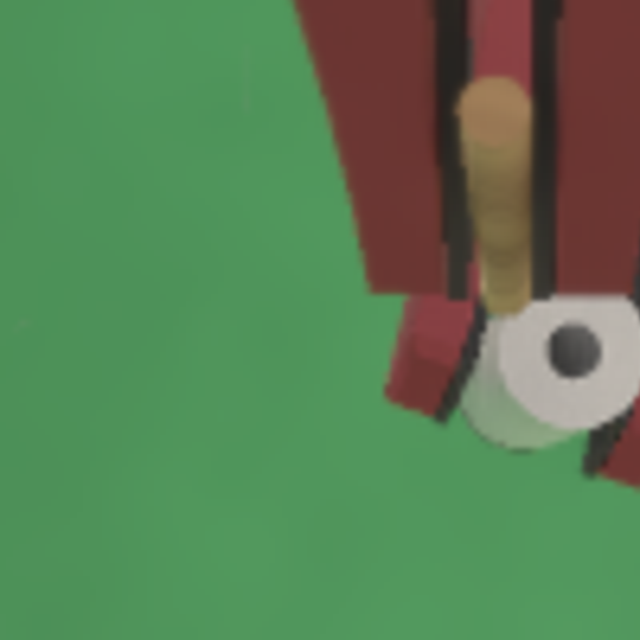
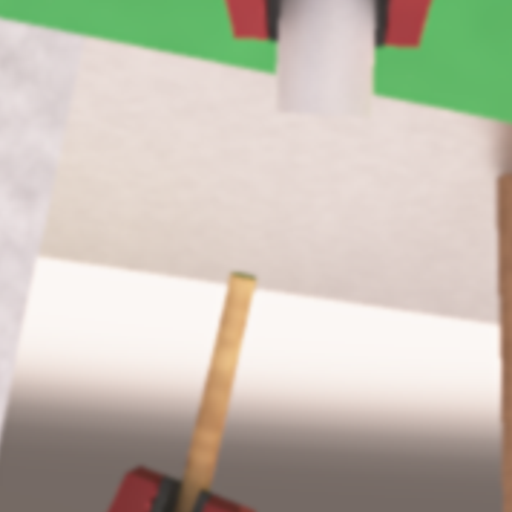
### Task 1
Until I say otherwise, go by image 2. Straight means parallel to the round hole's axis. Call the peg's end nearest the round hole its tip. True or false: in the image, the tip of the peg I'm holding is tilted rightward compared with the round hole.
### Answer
True
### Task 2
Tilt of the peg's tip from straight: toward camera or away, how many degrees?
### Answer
Toward, 2°
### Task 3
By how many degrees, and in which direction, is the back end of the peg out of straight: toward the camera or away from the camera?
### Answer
2°, away from the camera
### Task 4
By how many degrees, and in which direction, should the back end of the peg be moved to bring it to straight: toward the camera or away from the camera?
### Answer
2°, toward the camera
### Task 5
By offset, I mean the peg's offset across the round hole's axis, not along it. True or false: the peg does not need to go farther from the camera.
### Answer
True
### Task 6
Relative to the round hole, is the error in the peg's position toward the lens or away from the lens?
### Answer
Away from the lens
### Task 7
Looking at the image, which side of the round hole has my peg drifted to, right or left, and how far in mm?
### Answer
Left, 11.0 mm
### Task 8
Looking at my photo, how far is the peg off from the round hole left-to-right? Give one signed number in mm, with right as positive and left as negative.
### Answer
-11.0 mm
